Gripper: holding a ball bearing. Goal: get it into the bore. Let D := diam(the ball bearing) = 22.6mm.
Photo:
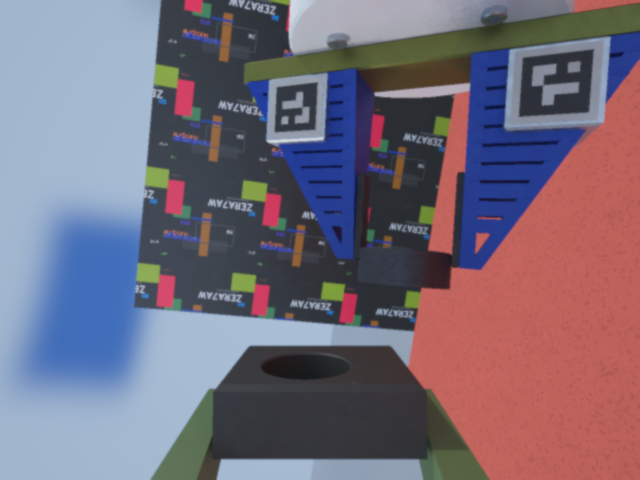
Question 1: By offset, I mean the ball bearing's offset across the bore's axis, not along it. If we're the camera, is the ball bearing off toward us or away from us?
toward us

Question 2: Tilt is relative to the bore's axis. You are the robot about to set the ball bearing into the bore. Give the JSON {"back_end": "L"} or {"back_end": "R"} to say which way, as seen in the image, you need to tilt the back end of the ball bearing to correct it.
{"back_end": "L"}

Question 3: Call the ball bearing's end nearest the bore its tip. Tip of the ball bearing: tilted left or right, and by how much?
Left by 5°

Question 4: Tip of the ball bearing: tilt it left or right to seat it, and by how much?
Right by 5°

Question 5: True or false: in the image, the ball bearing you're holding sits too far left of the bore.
False

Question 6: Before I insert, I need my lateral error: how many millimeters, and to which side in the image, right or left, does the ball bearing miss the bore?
24.9 mm, right

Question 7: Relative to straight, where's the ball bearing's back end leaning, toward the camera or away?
It's leaning away from the camera.
